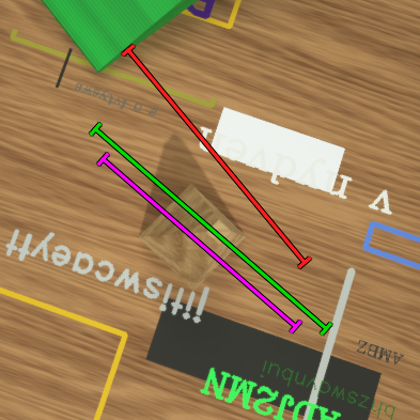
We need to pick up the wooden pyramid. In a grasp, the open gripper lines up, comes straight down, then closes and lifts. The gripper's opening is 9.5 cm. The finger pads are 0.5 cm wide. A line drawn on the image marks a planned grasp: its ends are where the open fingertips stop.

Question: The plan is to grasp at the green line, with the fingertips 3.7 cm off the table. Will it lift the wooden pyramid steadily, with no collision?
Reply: Yes
